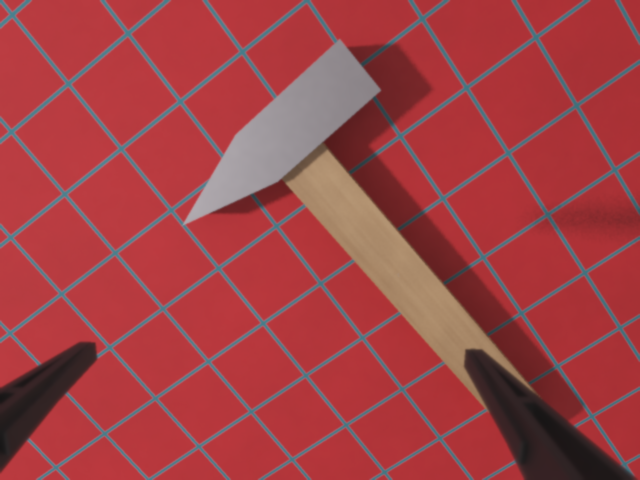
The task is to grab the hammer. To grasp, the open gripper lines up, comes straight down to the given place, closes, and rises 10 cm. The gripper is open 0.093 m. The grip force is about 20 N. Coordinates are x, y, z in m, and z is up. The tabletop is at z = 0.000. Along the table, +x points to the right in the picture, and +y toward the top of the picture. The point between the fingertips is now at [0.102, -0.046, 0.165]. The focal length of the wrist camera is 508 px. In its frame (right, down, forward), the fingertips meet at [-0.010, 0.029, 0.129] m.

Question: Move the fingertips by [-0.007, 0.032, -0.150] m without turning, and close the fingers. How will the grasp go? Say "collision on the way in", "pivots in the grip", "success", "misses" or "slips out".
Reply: slips out
